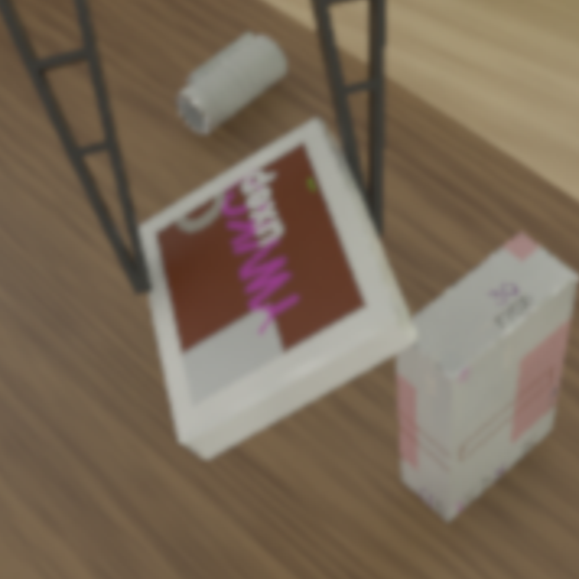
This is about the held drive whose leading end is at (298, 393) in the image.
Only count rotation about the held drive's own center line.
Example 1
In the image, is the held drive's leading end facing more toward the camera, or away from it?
toward
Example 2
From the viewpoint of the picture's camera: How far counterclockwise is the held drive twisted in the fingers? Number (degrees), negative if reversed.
23
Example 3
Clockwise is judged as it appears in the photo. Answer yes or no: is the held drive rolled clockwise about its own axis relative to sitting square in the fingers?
no
